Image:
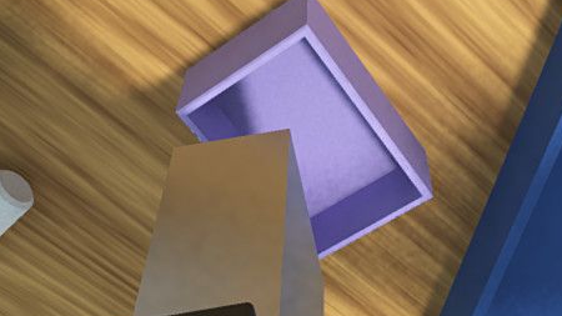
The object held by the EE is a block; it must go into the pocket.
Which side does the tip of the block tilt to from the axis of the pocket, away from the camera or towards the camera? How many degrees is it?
0°

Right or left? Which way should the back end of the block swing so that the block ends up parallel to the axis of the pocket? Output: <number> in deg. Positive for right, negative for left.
0

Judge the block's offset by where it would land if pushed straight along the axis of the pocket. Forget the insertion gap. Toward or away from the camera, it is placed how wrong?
Too far away from the camera

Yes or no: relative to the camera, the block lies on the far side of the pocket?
Yes

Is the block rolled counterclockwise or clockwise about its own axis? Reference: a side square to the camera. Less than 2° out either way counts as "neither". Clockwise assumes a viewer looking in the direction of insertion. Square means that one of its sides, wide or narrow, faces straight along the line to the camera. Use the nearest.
Counterclockwise

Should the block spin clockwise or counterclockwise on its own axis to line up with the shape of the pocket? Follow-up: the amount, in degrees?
Counterclockwise, 24°

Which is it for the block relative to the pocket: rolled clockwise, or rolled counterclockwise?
Clockwise
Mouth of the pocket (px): [307, 156]
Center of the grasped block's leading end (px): [252, 218]
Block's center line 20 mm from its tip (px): [245, 286]
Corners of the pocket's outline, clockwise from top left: [186, 115], [304, 36], [423, 196], [309, 259]
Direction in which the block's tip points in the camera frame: [0.04, -0.61, 0.79]
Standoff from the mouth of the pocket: 15 mm
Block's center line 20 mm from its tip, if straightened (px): [245, 286]
